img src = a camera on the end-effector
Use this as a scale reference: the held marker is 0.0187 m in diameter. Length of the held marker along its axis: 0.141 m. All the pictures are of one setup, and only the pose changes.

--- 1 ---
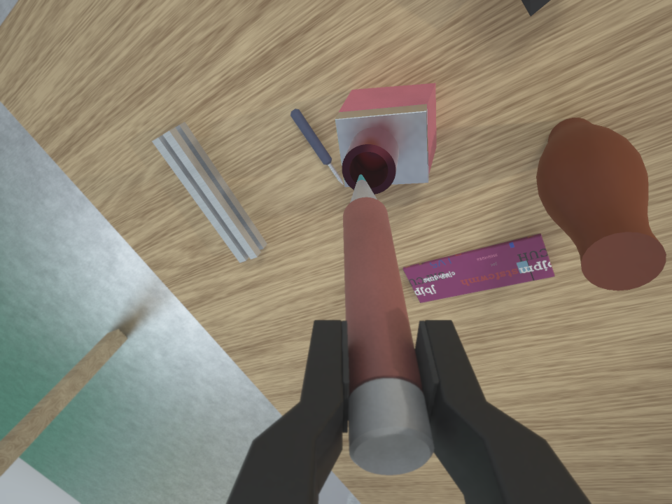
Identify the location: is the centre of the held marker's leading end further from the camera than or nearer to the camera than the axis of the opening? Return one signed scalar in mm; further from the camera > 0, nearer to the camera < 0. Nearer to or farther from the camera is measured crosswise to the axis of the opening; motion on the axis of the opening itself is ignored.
3
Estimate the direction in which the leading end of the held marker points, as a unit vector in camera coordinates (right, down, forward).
[0.00, -0.58, 0.82]

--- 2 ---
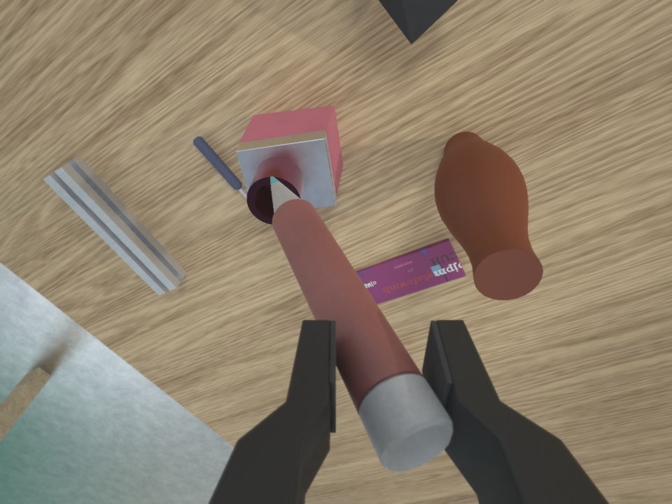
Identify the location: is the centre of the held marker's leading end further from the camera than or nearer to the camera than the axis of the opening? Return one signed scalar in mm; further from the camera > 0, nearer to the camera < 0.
-12
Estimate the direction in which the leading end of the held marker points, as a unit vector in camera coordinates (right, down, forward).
[-0.35, -0.56, 0.75]

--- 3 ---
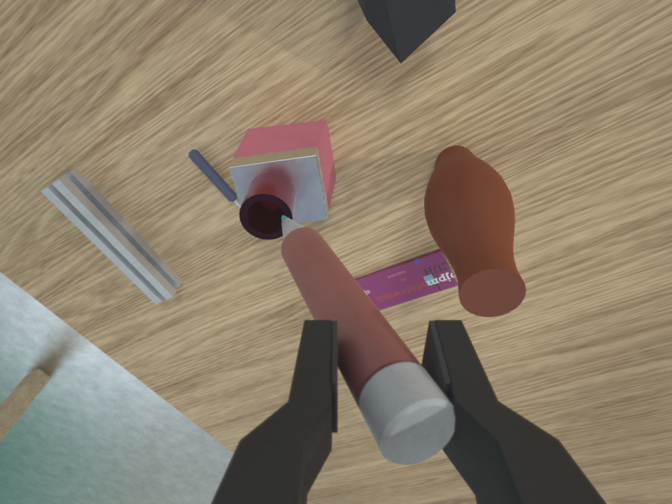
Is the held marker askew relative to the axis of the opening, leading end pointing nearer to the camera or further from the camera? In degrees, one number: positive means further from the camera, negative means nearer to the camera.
15
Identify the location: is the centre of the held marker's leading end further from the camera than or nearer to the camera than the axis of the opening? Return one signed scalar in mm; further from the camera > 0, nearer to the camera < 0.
-3
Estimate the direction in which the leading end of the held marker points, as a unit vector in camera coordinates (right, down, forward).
[-0.32, -0.40, 0.86]

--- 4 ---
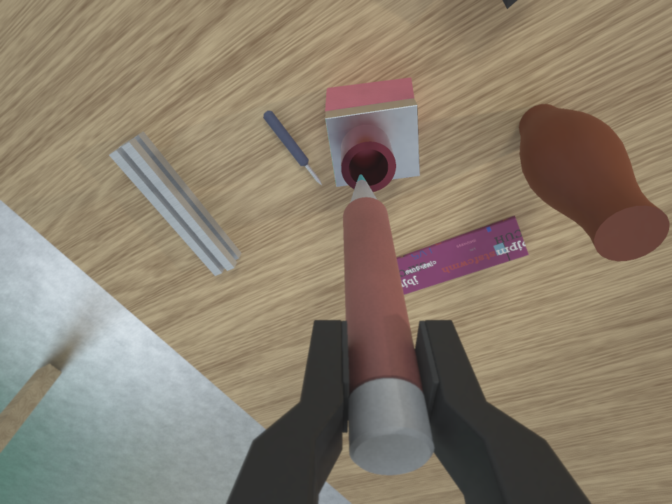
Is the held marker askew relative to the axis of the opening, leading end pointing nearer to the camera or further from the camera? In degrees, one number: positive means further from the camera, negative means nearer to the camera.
0
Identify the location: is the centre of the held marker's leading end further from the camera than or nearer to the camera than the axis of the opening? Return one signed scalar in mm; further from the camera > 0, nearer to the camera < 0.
3
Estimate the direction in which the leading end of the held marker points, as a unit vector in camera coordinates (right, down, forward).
[0.00, -0.58, 0.82]
